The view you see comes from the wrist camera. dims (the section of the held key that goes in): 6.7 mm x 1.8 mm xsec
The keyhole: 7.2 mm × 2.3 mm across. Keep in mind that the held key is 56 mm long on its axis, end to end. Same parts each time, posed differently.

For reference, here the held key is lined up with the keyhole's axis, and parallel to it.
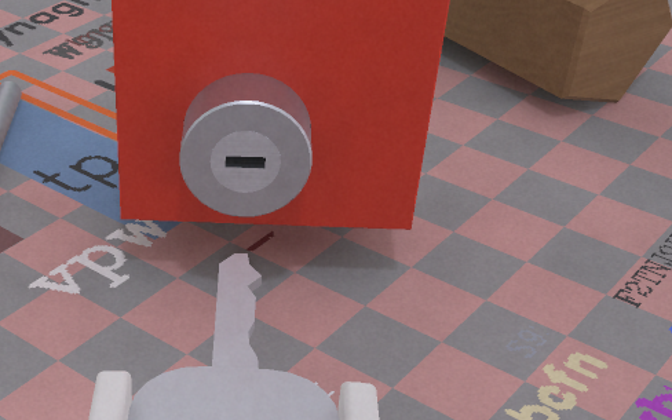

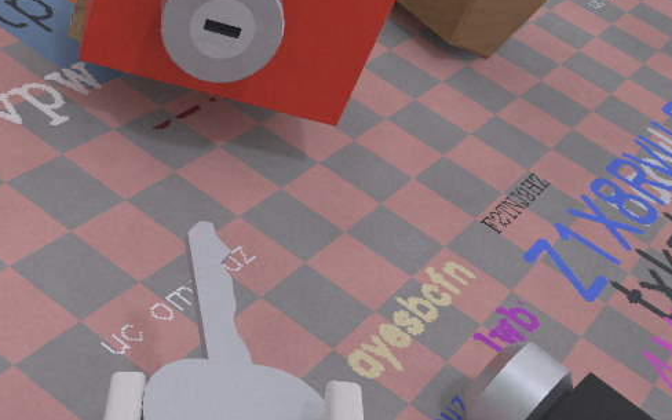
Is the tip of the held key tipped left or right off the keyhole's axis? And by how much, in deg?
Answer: 6° left

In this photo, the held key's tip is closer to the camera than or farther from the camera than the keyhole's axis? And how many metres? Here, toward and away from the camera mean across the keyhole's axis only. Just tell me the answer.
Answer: 0.001 m farther

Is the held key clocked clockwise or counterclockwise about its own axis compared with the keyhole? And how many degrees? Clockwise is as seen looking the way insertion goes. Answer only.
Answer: 1° clockwise

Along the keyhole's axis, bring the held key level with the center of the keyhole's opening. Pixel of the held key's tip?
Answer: (199, 36)

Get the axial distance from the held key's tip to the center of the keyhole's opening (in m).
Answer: 0.060

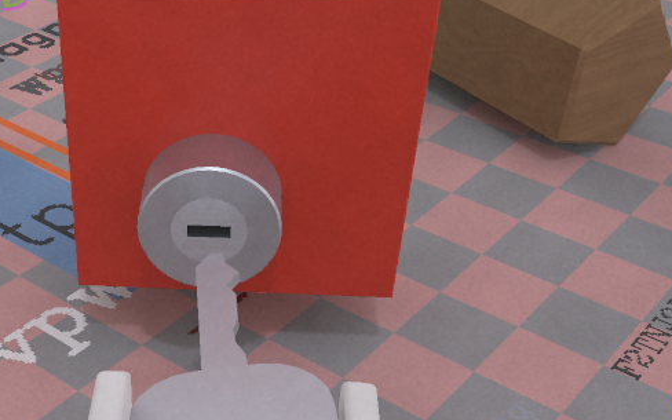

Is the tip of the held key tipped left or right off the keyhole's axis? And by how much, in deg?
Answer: 5° left

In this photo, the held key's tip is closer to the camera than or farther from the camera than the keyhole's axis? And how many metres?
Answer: 0.000 m

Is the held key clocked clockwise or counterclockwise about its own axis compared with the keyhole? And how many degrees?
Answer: 8° counterclockwise

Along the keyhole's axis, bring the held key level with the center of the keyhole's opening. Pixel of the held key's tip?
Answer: (218, 231)

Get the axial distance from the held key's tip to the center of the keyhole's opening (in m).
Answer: 0.008

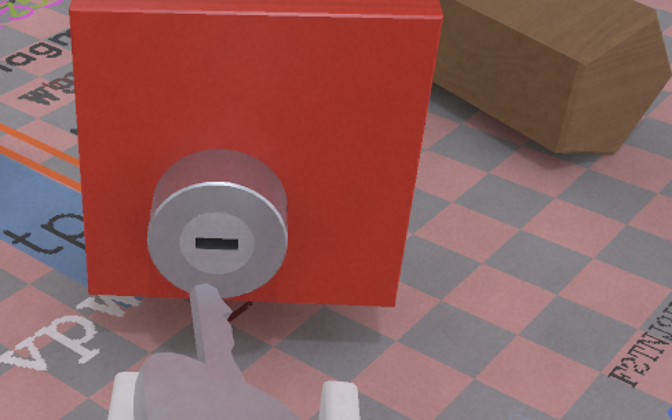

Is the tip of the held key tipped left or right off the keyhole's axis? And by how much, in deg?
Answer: 6° left

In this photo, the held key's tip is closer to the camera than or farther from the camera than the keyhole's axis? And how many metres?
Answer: 0.001 m farther

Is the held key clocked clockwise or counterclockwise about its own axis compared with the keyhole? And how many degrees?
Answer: 30° clockwise

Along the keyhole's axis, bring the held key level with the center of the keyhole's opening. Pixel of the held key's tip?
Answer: (212, 250)

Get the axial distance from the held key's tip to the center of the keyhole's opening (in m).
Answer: 0.011

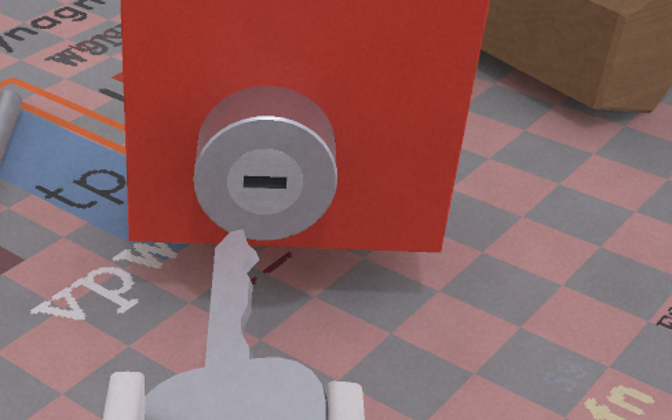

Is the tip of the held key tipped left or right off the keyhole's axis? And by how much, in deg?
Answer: 1° right

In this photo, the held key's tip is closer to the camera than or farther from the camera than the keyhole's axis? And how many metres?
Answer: 0.000 m

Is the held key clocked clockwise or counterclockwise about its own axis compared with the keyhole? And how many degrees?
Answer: 19° counterclockwise

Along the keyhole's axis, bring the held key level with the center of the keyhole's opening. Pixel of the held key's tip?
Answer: (241, 183)

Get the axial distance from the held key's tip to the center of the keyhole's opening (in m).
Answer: 0.015

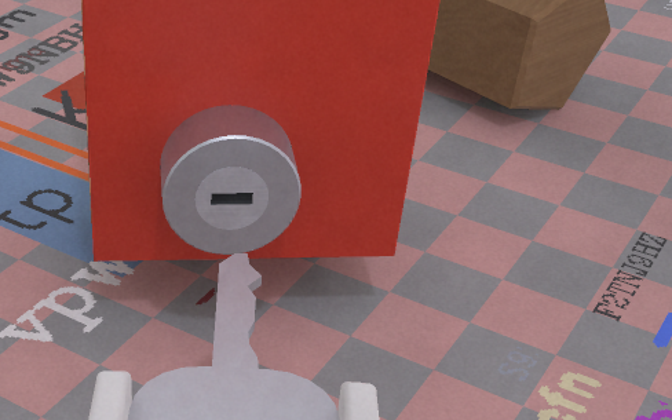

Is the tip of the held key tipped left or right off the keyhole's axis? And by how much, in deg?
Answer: 7° right

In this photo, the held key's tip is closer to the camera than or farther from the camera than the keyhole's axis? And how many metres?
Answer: 0.000 m

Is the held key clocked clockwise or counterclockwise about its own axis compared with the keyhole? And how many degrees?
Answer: 1° counterclockwise

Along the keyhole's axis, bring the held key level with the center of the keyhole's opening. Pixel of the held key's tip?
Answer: (231, 199)

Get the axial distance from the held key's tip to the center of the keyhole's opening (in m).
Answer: 0.018

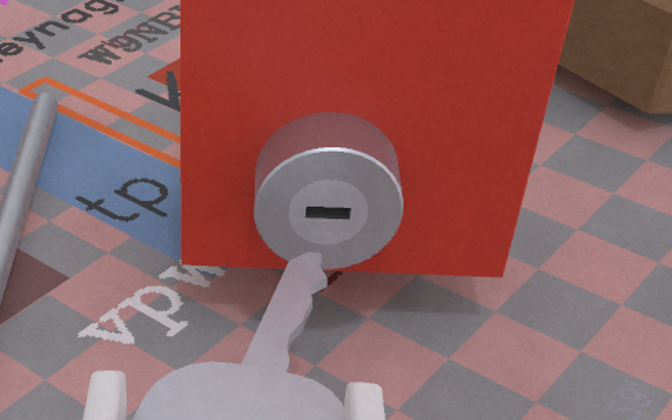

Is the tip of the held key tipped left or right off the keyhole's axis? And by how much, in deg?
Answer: 16° right

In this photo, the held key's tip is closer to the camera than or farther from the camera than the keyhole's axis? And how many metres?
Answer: 0.002 m farther

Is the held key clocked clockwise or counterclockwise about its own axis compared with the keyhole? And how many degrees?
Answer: 5° counterclockwise

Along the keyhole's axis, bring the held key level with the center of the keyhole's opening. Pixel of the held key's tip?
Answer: (314, 222)

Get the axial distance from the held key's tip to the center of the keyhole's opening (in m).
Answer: 0.009

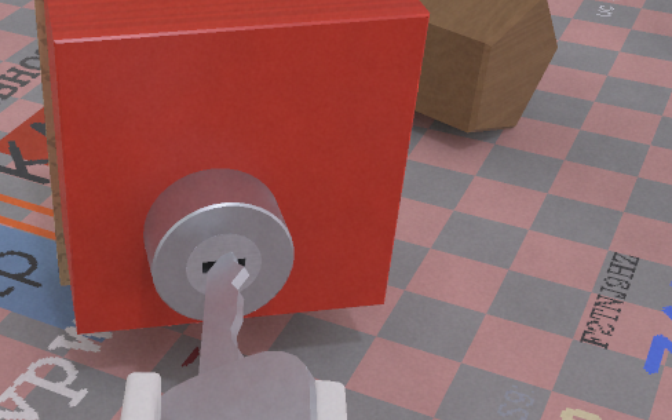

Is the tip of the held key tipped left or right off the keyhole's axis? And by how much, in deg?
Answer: 12° right

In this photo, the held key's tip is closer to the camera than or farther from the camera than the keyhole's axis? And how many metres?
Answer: 0.004 m closer

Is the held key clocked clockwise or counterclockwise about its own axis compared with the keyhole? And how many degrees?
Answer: 31° counterclockwise

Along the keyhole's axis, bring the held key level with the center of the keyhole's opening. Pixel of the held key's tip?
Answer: (224, 243)

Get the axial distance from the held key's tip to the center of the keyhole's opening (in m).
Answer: 0.004
